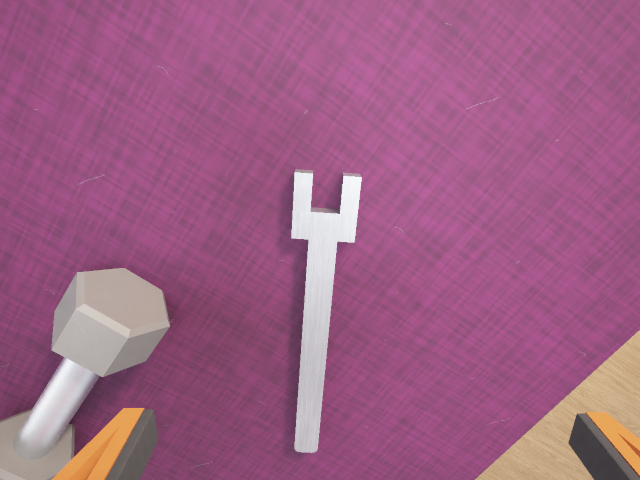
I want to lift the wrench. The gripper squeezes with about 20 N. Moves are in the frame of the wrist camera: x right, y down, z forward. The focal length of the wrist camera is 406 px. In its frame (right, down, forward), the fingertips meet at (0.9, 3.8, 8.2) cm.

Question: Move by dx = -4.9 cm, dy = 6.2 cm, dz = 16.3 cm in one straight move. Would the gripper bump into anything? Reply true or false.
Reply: false

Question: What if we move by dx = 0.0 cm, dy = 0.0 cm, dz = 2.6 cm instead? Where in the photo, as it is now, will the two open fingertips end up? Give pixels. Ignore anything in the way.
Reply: (195, 379) and (511, 382)

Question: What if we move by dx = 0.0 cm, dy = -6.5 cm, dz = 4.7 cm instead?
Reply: (216, 152) and (480, 156)
